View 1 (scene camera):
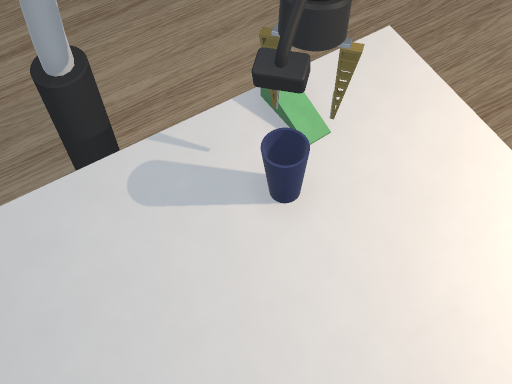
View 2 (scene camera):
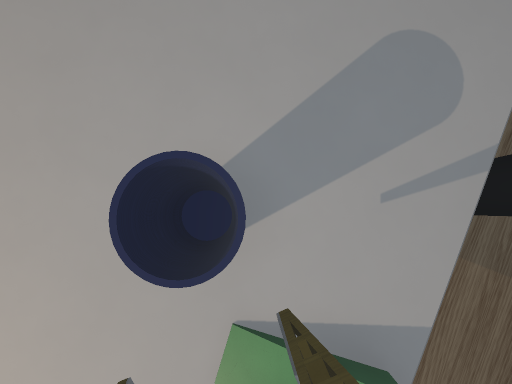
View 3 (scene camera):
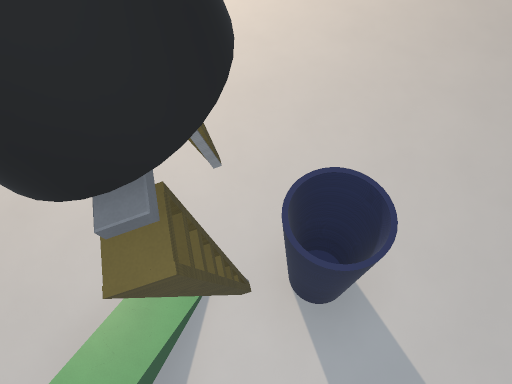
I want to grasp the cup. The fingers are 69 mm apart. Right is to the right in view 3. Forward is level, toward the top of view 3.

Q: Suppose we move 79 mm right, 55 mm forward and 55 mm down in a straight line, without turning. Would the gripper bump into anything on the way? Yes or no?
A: Yes
